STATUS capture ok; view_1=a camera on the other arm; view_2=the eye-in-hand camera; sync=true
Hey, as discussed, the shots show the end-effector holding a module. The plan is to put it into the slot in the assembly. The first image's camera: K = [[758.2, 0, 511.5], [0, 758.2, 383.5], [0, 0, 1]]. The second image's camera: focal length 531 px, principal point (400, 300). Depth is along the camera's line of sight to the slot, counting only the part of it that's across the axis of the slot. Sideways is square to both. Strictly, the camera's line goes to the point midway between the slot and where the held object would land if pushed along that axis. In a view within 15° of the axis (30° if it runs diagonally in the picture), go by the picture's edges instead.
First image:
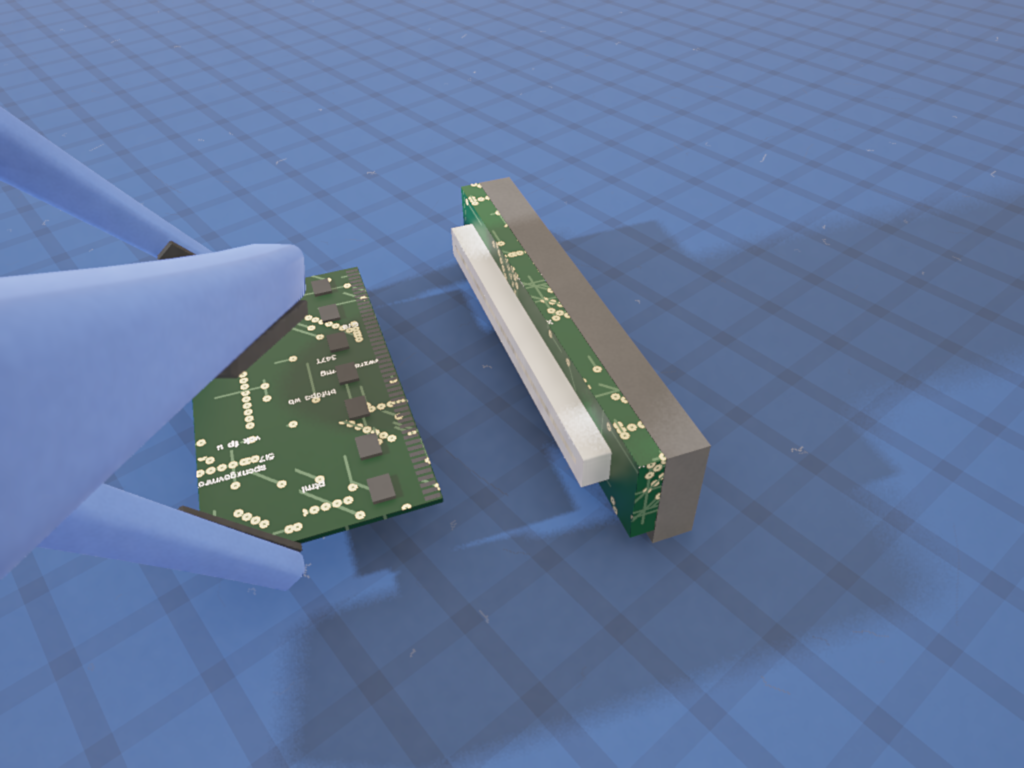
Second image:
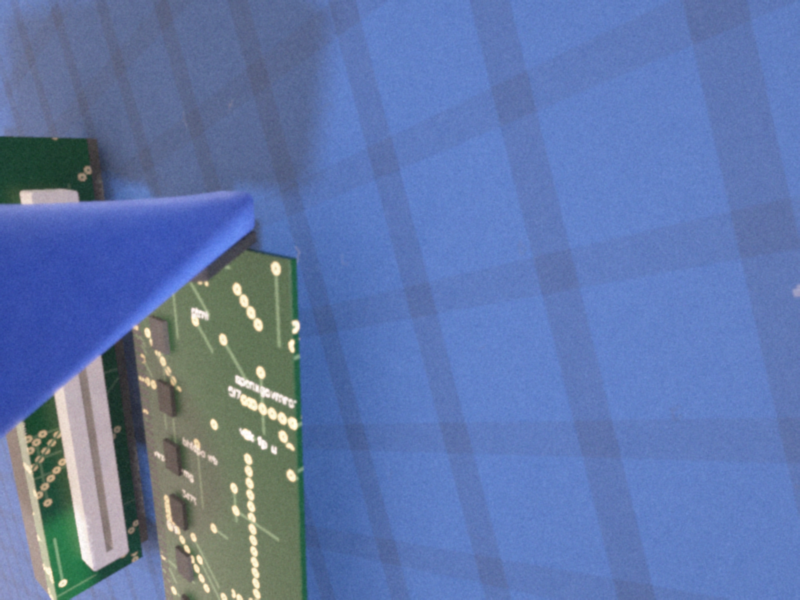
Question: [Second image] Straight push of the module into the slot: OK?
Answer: Yes. It's lined up and straight, so push it straight in.
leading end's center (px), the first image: (393, 364)
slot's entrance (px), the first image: (506, 337)
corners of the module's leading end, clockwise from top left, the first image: (359, 270), (440, 489), (440, 493), (360, 274)
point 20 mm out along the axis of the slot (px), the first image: (437, 353)
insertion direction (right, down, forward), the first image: [0.94, -0.25, 0.23]
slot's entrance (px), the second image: (86, 396)
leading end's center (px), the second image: (148, 436)
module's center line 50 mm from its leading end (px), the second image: (294, 531)
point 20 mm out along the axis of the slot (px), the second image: (122, 420)
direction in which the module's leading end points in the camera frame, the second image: [-0.79, -0.19, 0.58]
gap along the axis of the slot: 32.3 mm
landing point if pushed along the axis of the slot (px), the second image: (86, 396)
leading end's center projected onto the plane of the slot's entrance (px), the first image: (506, 337)
